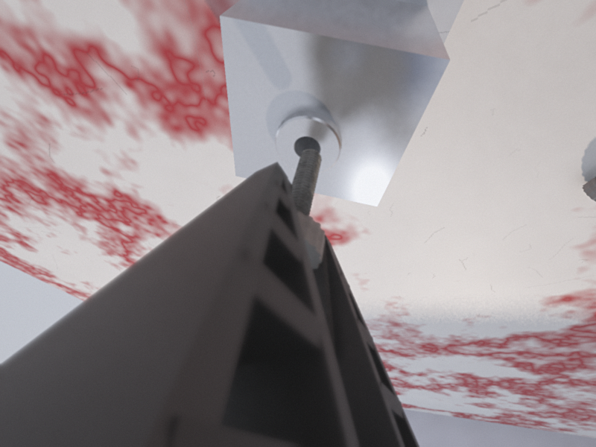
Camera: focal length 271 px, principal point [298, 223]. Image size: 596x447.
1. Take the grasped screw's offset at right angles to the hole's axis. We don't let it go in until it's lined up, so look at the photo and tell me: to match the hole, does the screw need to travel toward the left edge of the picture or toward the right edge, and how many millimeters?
Toward the left edge, 1 mm
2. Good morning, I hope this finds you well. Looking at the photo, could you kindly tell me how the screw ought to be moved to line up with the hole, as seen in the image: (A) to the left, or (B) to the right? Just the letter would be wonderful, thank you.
A
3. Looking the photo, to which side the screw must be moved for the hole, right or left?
Left
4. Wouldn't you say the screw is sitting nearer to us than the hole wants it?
Yes
